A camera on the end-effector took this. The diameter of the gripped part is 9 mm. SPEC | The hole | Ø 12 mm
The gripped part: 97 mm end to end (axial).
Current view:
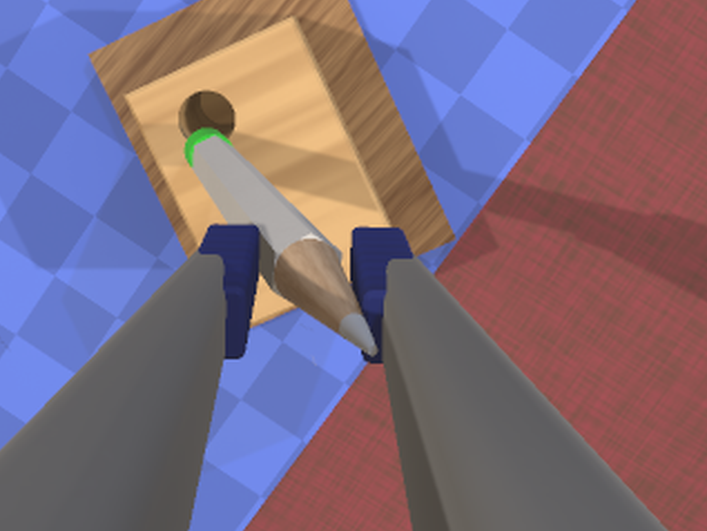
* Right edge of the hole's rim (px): (235, 119)
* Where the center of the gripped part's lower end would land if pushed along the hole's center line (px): (208, 145)
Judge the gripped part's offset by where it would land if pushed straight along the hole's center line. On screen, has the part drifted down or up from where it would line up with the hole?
Down
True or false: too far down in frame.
True
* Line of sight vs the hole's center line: 10.6°
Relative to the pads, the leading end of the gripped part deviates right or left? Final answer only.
Left
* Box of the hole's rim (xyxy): [178, 90, 235, 147]
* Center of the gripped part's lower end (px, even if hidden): (205, 149)
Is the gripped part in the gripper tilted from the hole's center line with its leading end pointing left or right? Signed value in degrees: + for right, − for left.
-15.9
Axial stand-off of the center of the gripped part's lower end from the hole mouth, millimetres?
Hard to tell when looking along the axis: probably 0 to 9 mm. A side view would settle it.
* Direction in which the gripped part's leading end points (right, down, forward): [-0.23, -0.14, 0.96]
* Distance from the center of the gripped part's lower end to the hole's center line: 5.6 mm
